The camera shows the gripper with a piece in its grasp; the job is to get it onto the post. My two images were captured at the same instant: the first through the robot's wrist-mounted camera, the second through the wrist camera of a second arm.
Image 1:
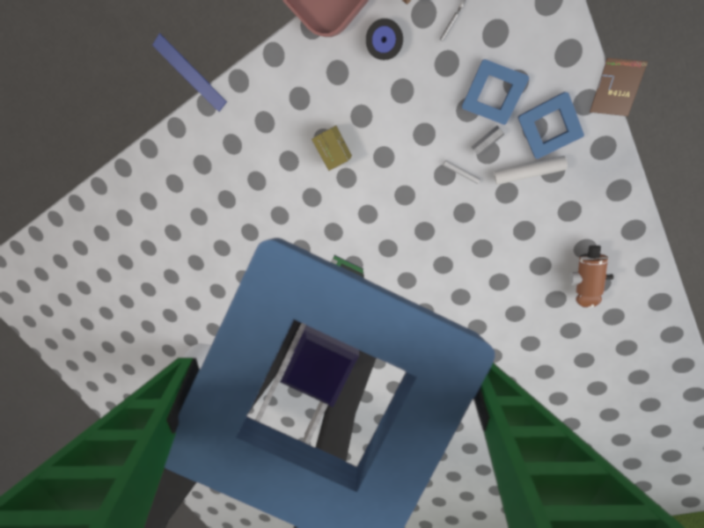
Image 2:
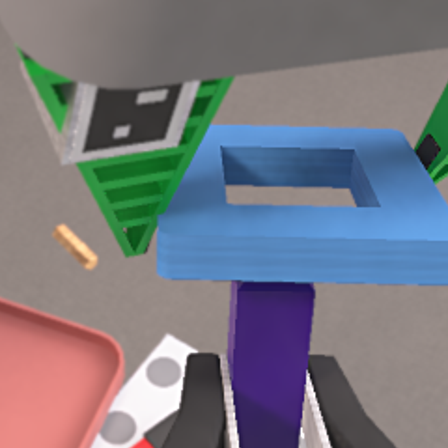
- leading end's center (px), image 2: [291, 215]
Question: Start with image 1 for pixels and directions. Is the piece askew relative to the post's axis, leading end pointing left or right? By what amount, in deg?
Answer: 0.4° left
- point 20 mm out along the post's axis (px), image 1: [308, 411]
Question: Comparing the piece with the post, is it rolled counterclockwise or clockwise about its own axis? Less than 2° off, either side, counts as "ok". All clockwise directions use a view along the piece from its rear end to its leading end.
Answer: ok
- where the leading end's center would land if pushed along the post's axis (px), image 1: [331, 371]
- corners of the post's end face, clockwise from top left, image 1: [306, 338], [351, 359], [330, 403], [285, 382]
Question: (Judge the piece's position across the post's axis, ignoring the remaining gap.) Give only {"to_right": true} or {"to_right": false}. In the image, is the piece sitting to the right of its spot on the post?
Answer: {"to_right": true}
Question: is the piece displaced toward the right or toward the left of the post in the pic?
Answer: toward the right
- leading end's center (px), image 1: [328, 388]
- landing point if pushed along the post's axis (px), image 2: [286, 262]
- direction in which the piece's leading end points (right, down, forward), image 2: [-0.02, 0.88, 0.47]
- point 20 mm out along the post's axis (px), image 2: [281, 169]
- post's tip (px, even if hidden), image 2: [273, 266]
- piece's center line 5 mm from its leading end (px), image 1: [326, 399]
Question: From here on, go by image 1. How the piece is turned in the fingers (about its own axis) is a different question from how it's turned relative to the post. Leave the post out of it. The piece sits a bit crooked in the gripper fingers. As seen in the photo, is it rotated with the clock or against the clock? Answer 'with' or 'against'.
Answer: with
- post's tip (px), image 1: [318, 371]
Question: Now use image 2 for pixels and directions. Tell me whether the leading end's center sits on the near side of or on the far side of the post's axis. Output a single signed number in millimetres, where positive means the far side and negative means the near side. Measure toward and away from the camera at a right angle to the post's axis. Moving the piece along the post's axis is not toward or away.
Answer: 1.7
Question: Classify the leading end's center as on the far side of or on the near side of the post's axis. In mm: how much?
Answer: 1.7 mm to the far side
